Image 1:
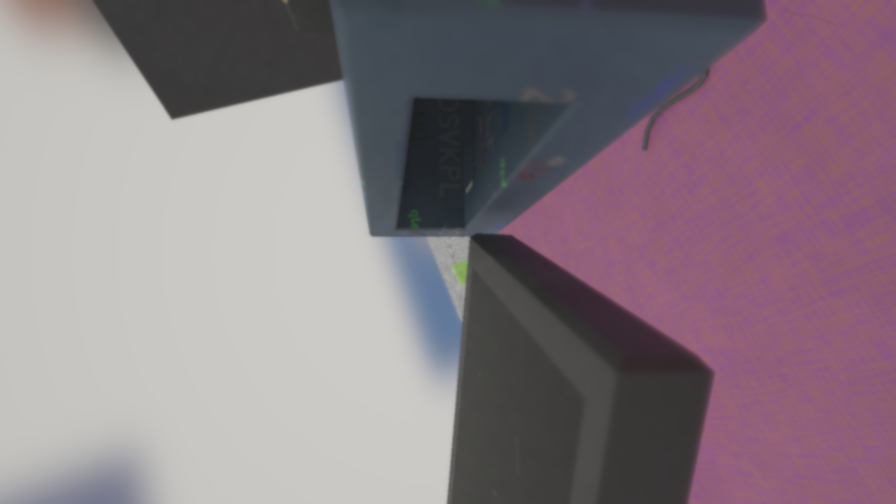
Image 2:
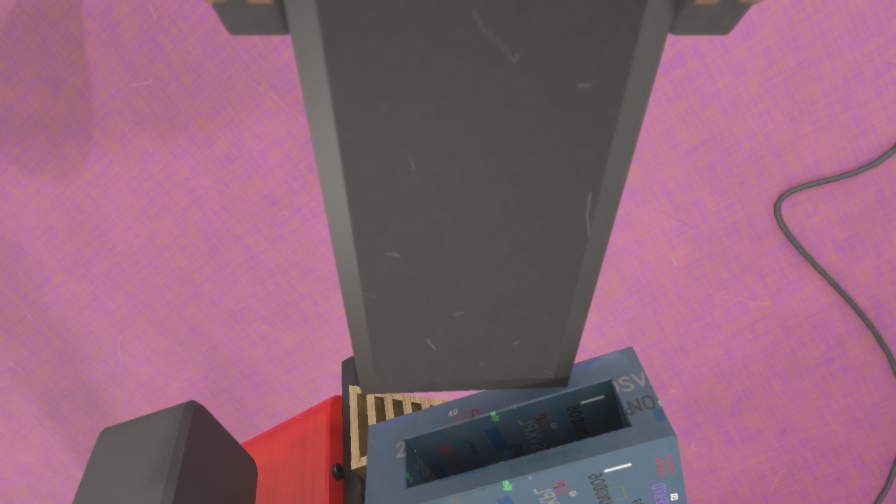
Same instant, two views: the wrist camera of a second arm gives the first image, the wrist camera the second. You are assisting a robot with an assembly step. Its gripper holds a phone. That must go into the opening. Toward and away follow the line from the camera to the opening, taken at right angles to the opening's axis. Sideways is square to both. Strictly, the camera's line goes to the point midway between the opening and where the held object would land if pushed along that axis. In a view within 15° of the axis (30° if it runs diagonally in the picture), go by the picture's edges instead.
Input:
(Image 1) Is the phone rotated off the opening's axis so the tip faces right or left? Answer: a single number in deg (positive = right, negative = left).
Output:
8

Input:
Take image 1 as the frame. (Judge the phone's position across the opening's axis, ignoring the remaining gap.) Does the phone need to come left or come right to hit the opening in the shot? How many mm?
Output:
Left, 11.4 mm
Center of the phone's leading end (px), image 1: (545, 271)
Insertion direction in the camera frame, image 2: [0.35, 0.72, 0.60]
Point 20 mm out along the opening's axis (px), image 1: (454, 347)

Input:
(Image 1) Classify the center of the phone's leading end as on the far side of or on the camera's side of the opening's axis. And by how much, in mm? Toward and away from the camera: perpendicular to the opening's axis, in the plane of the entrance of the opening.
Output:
3.8 mm to the camera's side

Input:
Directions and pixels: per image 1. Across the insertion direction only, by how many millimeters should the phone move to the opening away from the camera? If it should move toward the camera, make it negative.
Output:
+3.8 mm
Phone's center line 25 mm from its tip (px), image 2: (466, 310)
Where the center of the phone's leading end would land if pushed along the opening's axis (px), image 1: (540, 179)

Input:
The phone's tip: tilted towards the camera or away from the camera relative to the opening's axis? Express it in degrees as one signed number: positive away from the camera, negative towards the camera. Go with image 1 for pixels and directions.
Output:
-20

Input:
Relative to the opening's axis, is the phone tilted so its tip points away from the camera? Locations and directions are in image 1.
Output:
No
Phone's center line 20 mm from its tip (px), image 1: (526, 423)
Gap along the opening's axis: 11.1 mm

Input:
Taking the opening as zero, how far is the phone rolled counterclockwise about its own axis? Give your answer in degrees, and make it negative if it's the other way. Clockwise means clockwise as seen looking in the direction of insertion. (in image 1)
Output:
-3
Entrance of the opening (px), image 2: (508, 432)
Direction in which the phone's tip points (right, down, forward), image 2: [0.00, 0.75, 0.66]
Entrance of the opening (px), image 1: (450, 192)
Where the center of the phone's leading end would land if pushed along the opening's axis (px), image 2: (478, 403)
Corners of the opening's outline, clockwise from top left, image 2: (404, 438), (610, 378), (629, 425), (405, 487)
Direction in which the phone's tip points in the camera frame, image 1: [0.08, -0.97, -0.21]
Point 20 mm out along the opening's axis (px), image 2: (482, 386)
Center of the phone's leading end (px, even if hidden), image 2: (463, 379)
